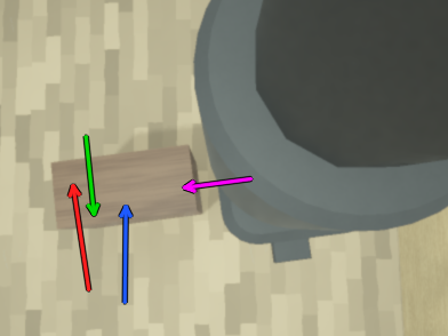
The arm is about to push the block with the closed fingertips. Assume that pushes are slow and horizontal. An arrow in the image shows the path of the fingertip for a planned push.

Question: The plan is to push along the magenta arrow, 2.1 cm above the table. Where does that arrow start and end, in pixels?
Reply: From [250, 178] to [184, 187]

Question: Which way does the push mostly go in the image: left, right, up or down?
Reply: left

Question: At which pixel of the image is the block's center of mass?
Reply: [136, 191]

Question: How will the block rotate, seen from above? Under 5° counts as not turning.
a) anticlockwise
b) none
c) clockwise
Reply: b
